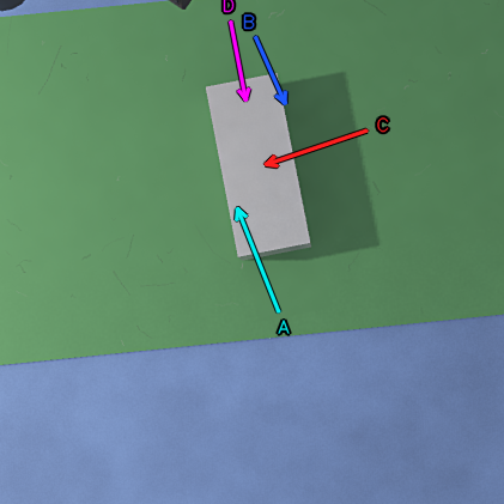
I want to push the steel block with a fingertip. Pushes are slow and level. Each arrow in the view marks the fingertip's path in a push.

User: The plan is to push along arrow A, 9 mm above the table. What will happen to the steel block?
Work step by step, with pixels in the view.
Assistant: The push goes from [278, 311] to [237, 208].
In the view, it goes mostly up.
The center of mass is at [259, 168].
The push's line passes left of the center of mass.
Pushing up, left of the center of mass, turns it clockwise.
Answer: It slides, and turns clockwise by about 15° (seen from above).
